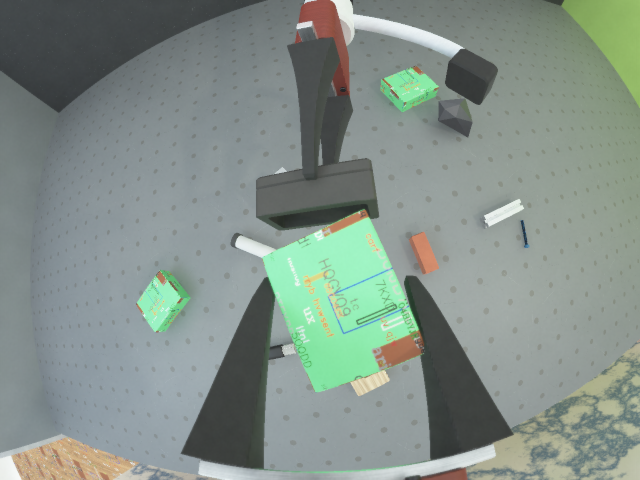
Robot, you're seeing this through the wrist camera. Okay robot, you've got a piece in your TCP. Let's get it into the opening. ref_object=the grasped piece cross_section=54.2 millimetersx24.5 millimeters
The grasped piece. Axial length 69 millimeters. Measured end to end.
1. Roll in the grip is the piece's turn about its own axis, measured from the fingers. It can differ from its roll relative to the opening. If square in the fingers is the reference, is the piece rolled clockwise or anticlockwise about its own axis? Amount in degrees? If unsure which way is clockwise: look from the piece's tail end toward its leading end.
Anticlockwise, 16°

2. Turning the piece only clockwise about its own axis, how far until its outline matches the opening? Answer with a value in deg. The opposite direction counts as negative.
0

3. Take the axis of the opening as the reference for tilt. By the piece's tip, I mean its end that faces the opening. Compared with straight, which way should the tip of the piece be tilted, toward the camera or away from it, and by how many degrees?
Toward the camera, 3°

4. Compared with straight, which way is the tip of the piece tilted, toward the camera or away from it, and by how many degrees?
Away from the camera, 3°

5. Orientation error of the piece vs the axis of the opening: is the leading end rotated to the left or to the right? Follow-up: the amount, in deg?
Left, 18°

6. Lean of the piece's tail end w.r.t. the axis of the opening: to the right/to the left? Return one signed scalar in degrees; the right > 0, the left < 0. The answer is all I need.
18

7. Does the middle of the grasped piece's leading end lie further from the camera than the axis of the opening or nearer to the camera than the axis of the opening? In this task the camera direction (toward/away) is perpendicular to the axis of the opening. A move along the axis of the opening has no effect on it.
Nearer

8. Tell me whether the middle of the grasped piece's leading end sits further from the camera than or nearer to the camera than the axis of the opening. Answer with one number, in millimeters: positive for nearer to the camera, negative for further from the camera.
17.2

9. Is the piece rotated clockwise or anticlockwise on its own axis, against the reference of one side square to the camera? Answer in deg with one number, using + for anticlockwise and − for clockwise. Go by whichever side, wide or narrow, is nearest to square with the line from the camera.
10

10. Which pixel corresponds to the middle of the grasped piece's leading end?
(317, 238)

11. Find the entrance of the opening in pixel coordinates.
(320, 217)

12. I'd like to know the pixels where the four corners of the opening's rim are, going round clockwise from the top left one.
(266, 217), (367, 203), (370, 216), (283, 228)

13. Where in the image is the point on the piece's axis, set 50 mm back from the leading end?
(356, 332)

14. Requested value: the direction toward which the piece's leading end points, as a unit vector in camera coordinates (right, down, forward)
[-0.37, -0.89, 0.25]

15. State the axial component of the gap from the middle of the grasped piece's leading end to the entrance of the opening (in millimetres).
16.1 mm

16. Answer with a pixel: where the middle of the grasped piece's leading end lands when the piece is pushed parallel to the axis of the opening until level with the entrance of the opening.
(315, 207)
